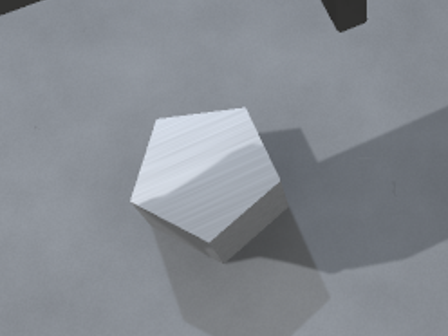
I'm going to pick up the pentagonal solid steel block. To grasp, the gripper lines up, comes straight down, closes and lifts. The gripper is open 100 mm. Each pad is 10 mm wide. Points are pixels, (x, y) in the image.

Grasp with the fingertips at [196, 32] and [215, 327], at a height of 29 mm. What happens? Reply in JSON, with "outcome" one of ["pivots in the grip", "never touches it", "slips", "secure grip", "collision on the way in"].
{"outcome": "never touches it"}
